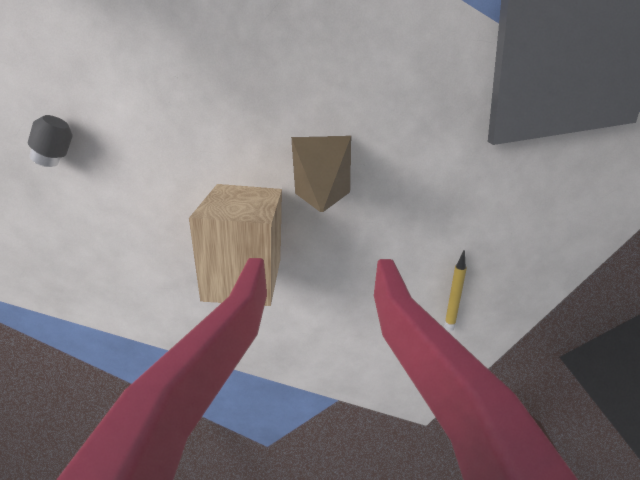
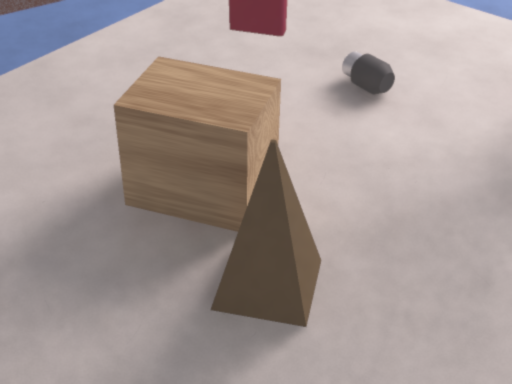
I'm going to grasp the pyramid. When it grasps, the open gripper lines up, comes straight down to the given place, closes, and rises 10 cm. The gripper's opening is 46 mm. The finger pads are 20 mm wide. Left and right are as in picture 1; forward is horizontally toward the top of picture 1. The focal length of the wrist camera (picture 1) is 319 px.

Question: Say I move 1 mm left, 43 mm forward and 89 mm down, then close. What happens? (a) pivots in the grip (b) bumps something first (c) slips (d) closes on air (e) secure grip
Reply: d

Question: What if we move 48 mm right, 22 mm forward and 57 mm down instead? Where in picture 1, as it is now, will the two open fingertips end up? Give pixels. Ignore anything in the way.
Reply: (368, 181) and (454, 182)

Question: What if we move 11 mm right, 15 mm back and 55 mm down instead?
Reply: (300, 241) and (378, 242)

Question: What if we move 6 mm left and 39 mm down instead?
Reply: (265, 232) and (353, 233)

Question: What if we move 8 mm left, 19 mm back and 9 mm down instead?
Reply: (256, 297) and (353, 298)
